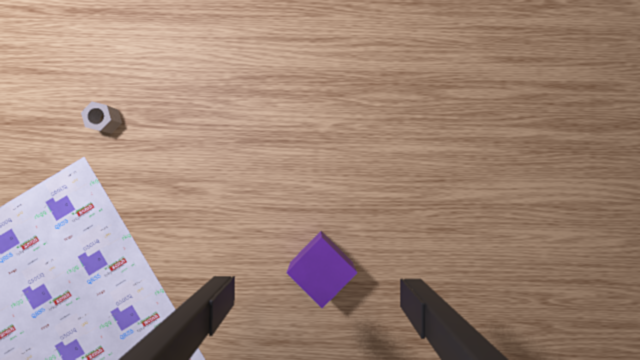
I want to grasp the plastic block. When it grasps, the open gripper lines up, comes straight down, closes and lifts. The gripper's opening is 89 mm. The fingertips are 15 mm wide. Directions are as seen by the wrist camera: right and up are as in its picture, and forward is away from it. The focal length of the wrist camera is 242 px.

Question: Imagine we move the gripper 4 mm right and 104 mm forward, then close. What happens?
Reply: It slips out as the fingers close.

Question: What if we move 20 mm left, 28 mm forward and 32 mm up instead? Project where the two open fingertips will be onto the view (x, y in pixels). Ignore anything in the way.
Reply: [220, 222] and [355, 224]

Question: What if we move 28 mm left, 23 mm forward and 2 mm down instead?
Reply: [203, 276] and [343, 278]

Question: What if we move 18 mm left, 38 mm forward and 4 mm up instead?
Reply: [228, 259] and [356, 261]

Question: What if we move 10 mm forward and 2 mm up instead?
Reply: [241, 278] and [394, 280]

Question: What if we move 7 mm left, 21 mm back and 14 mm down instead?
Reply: [204, 342] and [399, 345]

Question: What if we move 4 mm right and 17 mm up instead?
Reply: [243, 258] and [407, 260]

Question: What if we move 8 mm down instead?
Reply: [235, 304] and [399, 306]

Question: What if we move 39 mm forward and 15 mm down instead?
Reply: [254, 286] and [381, 288]
